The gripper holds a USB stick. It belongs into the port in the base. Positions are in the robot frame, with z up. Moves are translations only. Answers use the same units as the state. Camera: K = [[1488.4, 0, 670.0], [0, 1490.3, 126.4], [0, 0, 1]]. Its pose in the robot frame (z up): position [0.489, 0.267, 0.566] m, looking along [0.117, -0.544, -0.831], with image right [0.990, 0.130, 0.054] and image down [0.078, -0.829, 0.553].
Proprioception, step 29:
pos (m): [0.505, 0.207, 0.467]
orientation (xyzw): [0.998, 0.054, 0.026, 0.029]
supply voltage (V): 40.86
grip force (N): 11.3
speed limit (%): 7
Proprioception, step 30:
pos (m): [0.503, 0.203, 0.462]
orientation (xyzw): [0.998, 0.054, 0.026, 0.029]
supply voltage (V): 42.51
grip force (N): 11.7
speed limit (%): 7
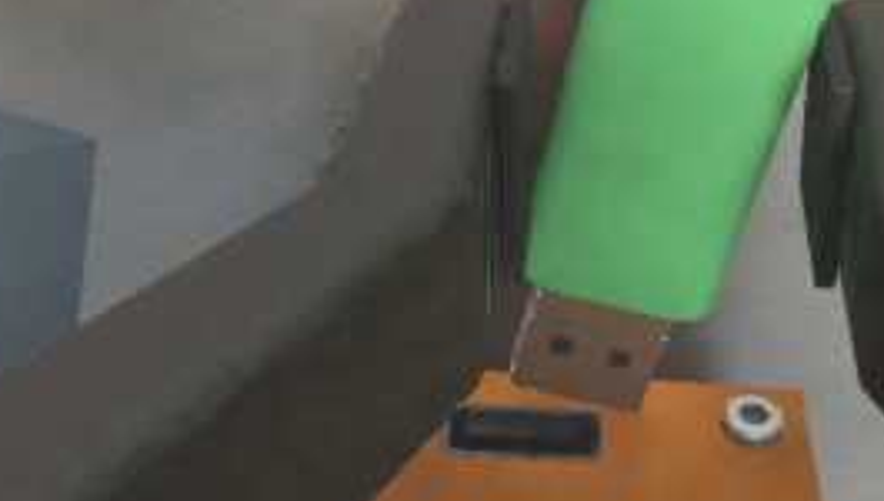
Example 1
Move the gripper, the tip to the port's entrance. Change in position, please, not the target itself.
[-0.004, -0.003, 0.003]

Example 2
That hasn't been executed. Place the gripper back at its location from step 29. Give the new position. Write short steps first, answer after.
Now at [0.503, 0.203, 0.462]
Move by [0.002, 0.004, 0.005]
x: 0.503 + 0.002 = 0.505
y: 0.203 + 0.004 = 0.207
z: 0.462 + 0.005 = 0.467
So: [0.505, 0.207, 0.467]
